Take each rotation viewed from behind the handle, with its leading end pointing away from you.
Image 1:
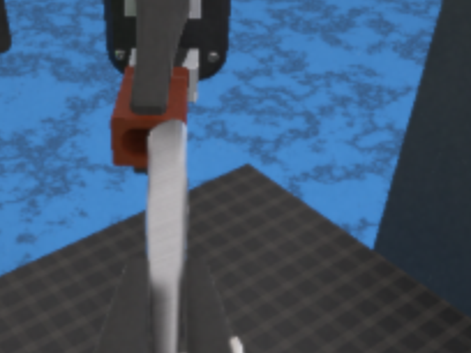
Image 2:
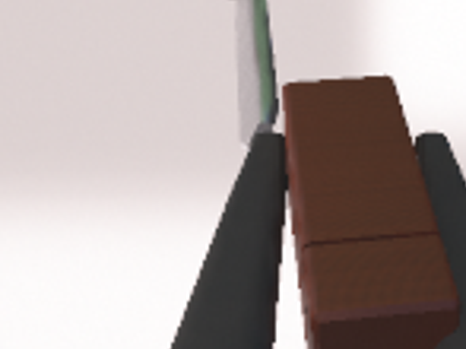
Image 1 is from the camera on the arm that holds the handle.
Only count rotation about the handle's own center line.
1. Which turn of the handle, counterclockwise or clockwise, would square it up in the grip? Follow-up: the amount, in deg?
clockwise, 24 degrees
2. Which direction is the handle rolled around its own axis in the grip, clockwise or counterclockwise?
counterclockwise
